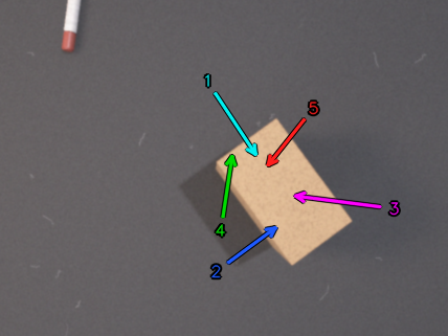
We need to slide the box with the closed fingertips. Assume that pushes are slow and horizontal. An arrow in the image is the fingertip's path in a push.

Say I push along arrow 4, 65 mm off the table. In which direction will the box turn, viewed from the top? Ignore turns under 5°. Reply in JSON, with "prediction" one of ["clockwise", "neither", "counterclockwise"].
{"prediction": "clockwise"}
